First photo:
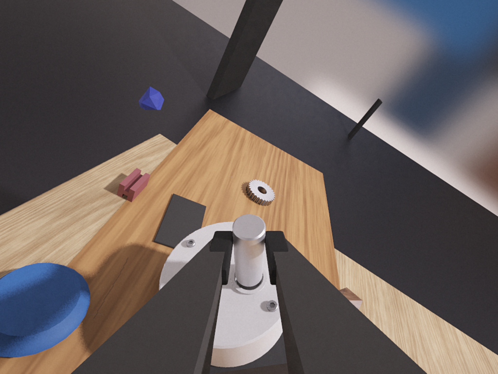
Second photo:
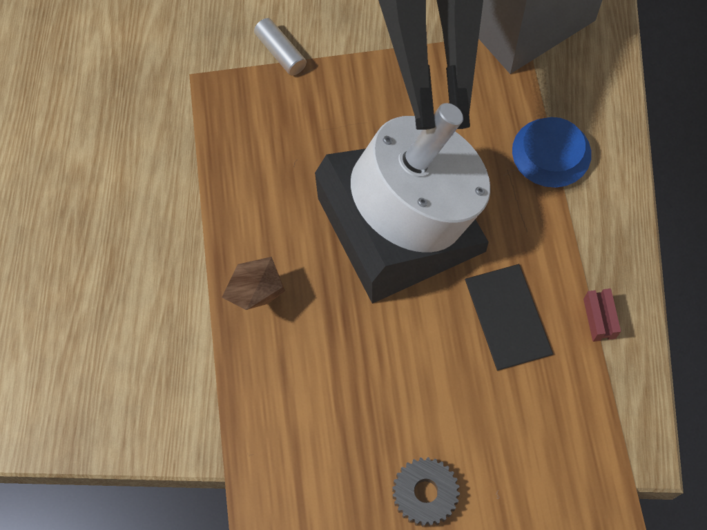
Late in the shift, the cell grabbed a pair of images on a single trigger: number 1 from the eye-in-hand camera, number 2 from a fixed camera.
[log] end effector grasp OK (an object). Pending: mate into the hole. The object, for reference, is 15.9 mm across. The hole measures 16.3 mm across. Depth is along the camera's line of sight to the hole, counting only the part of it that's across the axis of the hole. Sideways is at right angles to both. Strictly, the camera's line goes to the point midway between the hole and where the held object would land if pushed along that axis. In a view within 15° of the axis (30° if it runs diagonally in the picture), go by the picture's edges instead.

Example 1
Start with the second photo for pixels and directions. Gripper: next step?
It's lined up and straight, so slide it straight in.
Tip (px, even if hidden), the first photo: (248,274)
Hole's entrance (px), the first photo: (248,276)
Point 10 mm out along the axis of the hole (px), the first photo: (248,267)
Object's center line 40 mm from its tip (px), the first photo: (249,232)
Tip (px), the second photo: (416,159)
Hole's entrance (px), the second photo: (415,161)
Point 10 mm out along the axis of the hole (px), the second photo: (422,151)
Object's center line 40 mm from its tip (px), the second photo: (447,118)
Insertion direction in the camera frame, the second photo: [-0.40, 0.52, 0.75]
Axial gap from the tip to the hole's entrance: 2.0 mm
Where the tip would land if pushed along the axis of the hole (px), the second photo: (415,161)
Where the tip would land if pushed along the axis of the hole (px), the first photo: (248,276)
